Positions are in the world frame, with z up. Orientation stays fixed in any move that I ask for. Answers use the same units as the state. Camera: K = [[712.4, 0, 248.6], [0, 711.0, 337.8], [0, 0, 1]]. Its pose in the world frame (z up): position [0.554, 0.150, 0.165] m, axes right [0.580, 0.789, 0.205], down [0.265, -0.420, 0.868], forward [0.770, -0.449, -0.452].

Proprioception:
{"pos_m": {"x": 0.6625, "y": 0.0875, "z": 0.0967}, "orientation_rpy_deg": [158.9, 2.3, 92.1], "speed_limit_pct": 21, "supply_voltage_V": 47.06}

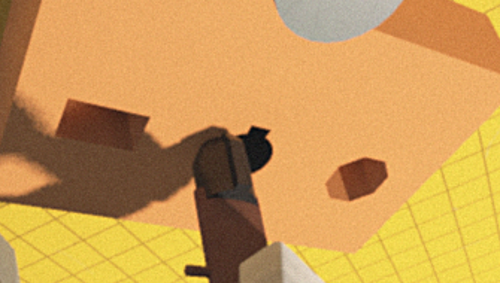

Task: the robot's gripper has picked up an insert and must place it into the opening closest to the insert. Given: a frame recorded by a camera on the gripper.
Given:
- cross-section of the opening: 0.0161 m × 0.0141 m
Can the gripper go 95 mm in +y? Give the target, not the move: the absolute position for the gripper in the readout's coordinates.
{"x": 0.6625, "y": 0.1825, "z": 0.0967}
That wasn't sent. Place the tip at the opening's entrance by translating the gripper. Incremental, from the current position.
{"x": 0.0064, "y": 0.0023, "z": -0.0004}
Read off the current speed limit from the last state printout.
21%
